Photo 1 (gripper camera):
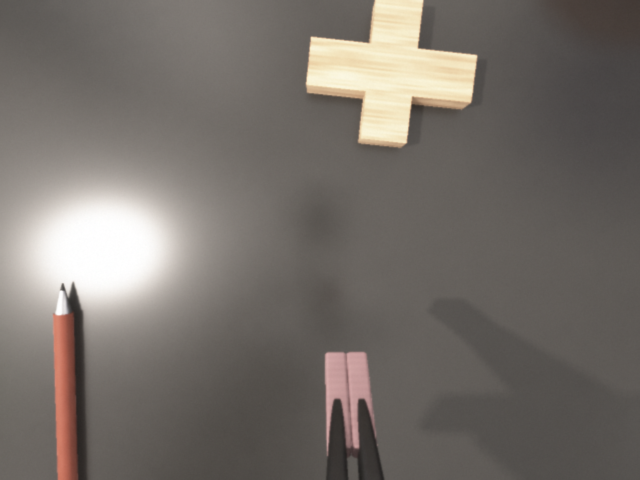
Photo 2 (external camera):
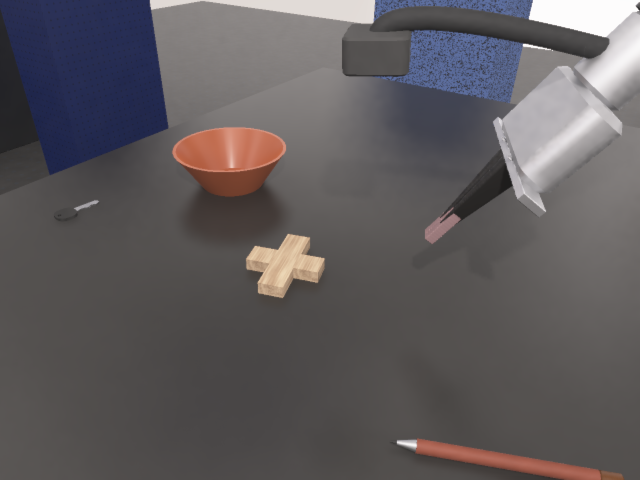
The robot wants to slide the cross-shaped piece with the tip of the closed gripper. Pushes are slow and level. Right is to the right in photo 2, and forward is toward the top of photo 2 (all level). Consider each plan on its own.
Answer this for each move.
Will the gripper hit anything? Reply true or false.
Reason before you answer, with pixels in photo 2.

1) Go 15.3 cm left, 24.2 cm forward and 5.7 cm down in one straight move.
Path of the gripper's tip: (428, 237) to (266, 168)
Height above the table: 6.9 cm to 1.3 cm
After 27.1 cm, a finger hits the bowl at (270, 171).
Answer: true

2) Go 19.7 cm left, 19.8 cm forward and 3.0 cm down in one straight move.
Path of the gripper's tip: (428, 237) to (224, 163)
Height above the table: 6.9 cm to 3.9 cm
After 23.0 cm, a finger hits the bowl at (251, 169).
Answer: true
